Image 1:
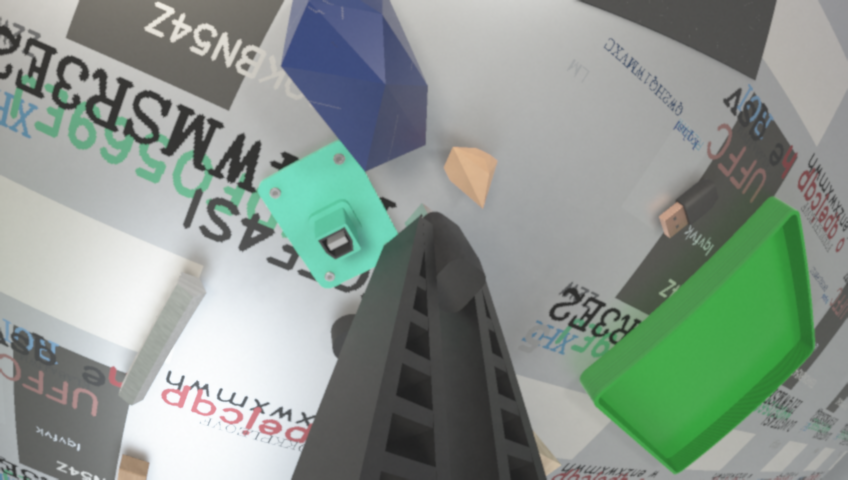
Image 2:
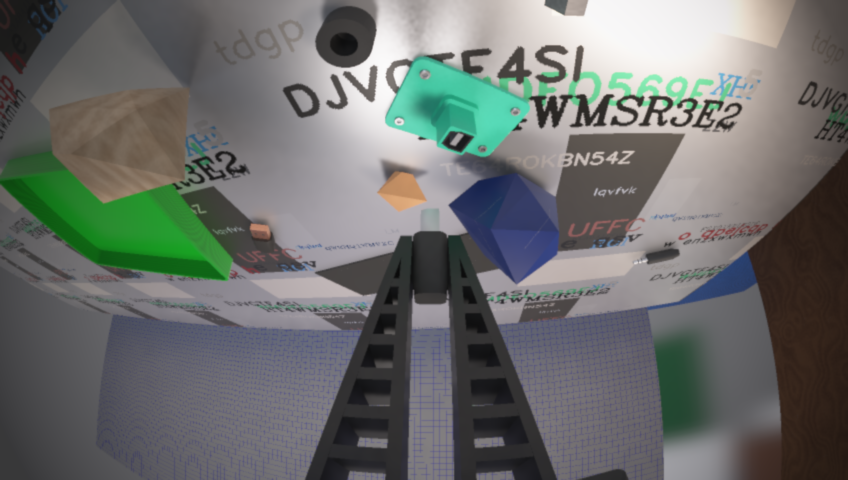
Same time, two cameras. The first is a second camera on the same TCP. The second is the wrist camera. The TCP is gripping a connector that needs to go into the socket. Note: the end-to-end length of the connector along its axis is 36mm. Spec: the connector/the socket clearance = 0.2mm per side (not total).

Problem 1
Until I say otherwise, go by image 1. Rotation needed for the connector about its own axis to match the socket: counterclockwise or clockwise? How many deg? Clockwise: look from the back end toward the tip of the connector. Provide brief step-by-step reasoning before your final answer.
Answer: Across its tip, its midline runs from (413, 228) to (430, 208)
Matched to the socket, that would run from (410, 225) to (434, 213)
So it's rolled about 25° counterclockwise
Answer: 25° clockwise
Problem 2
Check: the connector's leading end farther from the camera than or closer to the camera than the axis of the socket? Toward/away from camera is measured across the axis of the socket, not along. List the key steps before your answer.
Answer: Image 1: tip at (422, 219), socket at (337, 244)
Image 2: tip at (429, 213), socket at (456, 141)
Let g be the gap along the axis, d the offset away from image 1's camera, and s the offset to the right in image 1
s ≈ 27.4 mm
In image 1 it looks -4.4 mm out along the axis: 0.48 g + 0.86 d - 0.16 s = -4.4
In image 2 it looks 28.1 mm out along the axis: 0.71 g - 0.48 d + 0.5 s = 28.1
Solving: g = 14.7 mm, d = -8.2 mm
Answer: closer
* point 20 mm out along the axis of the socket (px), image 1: (342, 277)
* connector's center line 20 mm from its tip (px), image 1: (438, 252)
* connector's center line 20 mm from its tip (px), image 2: (430, 258)
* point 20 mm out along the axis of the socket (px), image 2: (460, 184)
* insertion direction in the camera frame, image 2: [0.00, -0.88, 0.47]
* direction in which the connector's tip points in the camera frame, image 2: [0.00, -0.88, 0.47]
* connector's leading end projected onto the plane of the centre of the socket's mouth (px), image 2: (429, 185)
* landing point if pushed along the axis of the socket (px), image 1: (412, 199)
